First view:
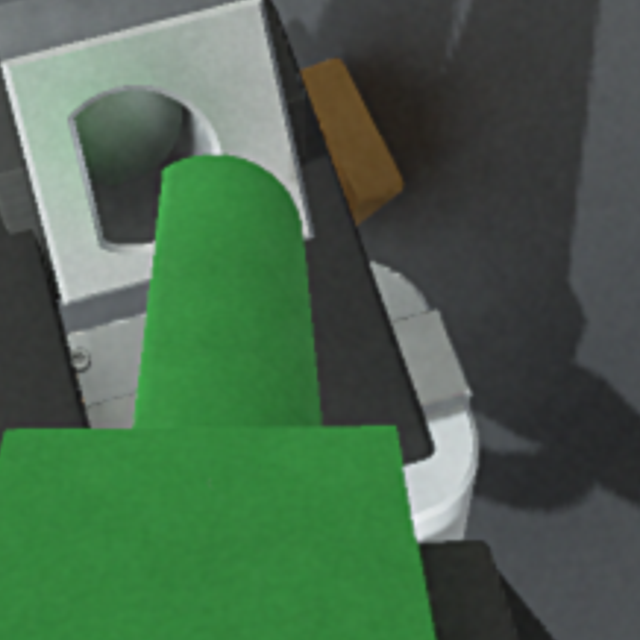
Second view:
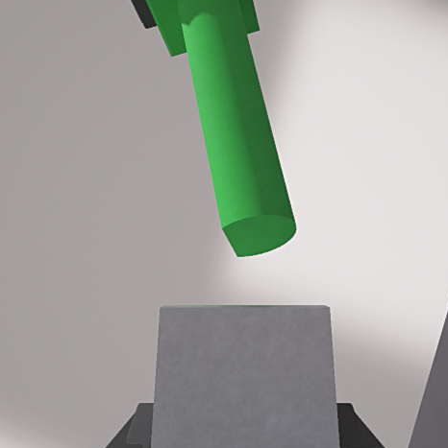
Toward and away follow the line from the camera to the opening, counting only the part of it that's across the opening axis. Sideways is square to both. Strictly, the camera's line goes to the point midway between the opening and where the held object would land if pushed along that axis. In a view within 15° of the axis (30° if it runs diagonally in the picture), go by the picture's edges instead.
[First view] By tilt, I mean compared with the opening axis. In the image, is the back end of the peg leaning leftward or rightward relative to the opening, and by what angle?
Leftward, 10.6°
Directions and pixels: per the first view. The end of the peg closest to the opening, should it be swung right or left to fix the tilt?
It should be swung left.
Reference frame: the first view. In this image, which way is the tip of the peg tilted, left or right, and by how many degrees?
Right, 10.6 degrees
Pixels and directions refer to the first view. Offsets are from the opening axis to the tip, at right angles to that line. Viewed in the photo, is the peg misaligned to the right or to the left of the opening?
Right
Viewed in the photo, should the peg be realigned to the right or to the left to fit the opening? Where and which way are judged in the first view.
Left
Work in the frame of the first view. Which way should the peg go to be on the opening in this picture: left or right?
left
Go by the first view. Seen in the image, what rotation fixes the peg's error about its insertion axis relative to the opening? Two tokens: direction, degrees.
anticlockwise 11.5
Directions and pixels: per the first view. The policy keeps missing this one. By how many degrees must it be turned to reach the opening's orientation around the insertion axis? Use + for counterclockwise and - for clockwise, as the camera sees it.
11.5°
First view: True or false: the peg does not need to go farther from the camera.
True
